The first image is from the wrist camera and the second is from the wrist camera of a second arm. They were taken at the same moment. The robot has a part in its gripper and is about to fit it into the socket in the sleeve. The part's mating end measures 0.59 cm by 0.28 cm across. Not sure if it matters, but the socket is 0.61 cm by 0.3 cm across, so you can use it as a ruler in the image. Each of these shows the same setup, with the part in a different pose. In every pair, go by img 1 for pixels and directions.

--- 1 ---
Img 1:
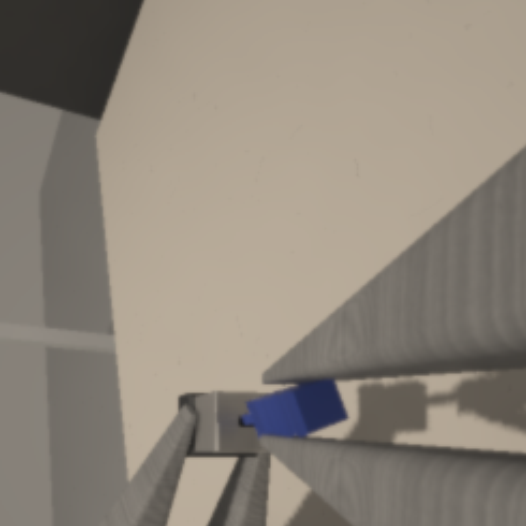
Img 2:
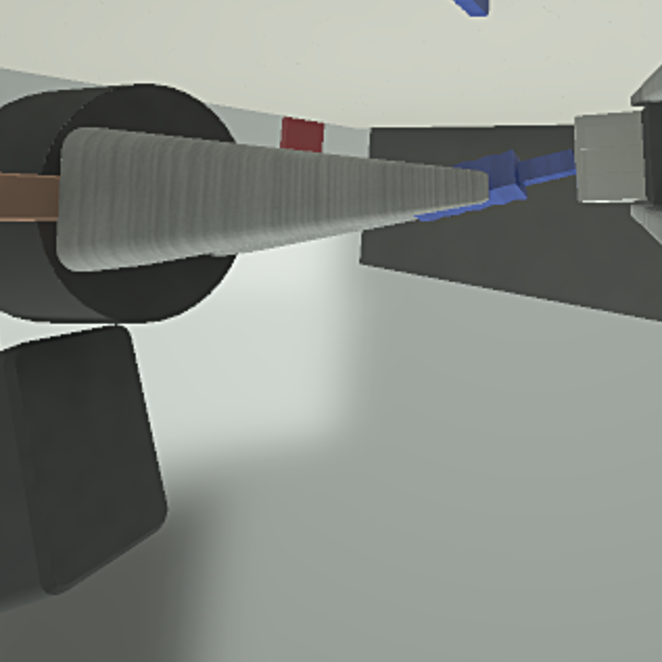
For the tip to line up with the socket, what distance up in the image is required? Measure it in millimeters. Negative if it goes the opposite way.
-1
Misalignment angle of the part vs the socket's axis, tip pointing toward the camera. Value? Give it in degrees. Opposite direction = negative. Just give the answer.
-10
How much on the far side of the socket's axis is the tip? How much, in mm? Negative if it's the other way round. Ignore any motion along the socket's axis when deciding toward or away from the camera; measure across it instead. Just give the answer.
+1
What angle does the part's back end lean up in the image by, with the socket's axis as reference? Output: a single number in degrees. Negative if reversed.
0
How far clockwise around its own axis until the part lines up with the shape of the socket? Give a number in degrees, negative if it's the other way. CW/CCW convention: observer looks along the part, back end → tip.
+21

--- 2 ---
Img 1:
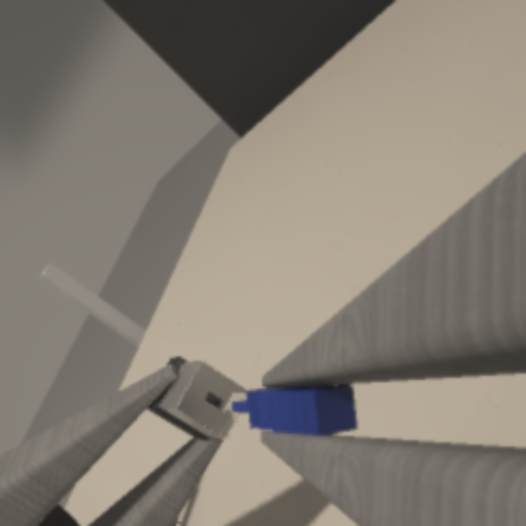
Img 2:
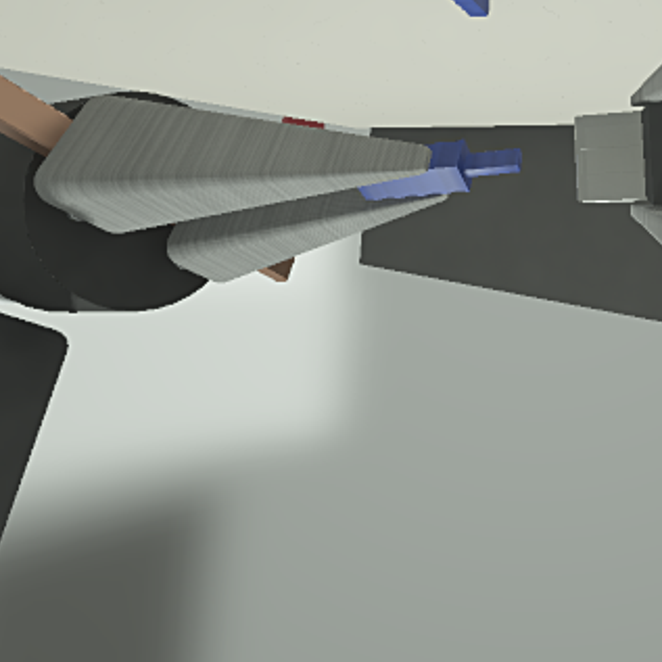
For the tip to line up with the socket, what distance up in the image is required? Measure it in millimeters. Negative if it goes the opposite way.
+1
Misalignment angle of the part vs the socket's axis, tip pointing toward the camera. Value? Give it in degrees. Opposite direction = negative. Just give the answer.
-2
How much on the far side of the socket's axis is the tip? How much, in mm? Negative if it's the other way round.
+1
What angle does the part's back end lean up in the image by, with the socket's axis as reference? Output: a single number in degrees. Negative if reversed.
0
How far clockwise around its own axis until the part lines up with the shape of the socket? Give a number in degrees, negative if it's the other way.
+38

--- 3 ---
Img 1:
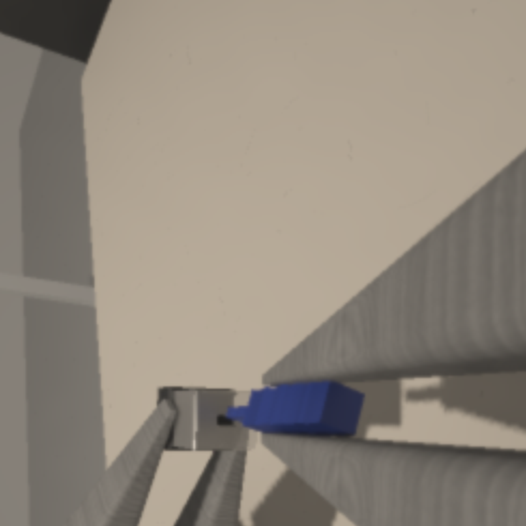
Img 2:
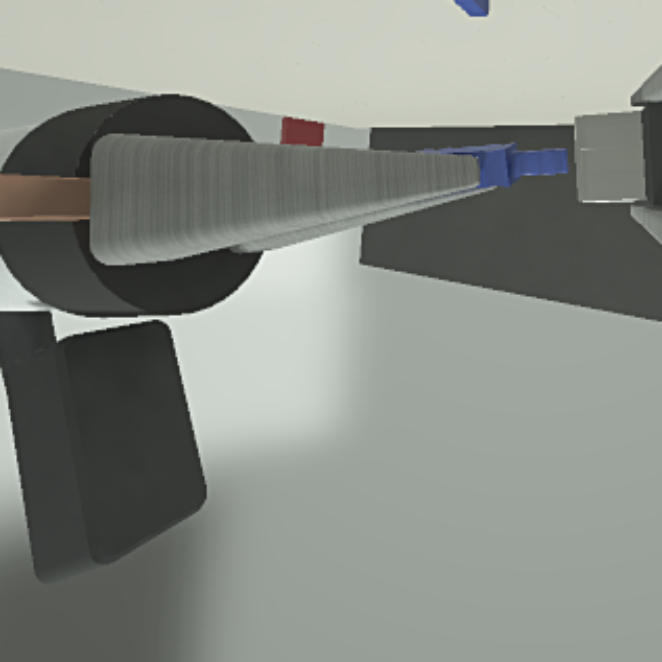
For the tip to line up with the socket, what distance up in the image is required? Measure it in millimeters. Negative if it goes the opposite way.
-1
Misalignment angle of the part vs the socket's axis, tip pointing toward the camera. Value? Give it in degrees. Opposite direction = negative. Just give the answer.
0
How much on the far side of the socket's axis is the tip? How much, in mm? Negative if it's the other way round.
+1
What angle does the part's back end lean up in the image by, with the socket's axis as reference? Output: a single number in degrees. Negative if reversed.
+3
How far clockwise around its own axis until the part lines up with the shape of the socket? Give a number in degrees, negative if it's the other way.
-17

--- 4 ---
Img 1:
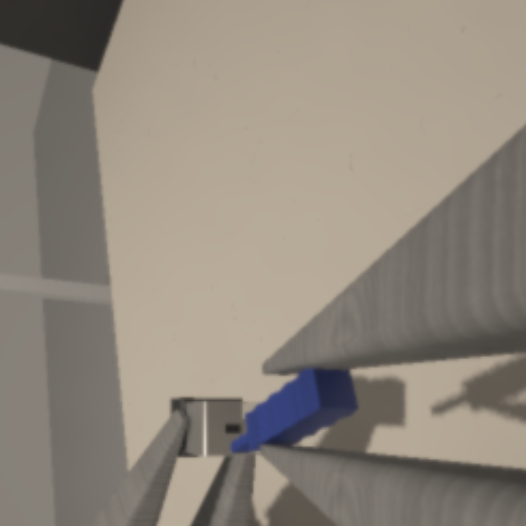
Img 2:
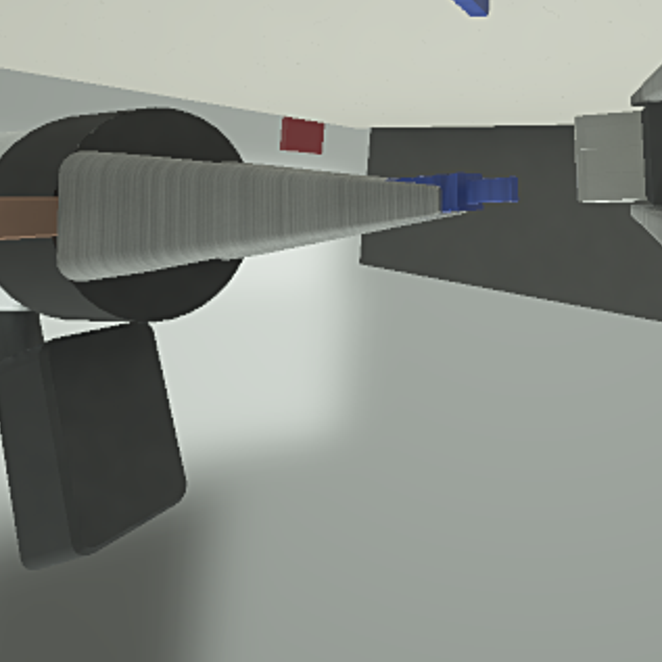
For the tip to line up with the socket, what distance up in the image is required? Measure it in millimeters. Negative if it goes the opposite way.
+5
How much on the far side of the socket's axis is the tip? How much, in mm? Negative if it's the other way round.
-5
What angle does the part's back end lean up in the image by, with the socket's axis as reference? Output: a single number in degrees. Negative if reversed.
+20
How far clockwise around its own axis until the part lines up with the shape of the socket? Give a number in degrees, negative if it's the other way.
-2
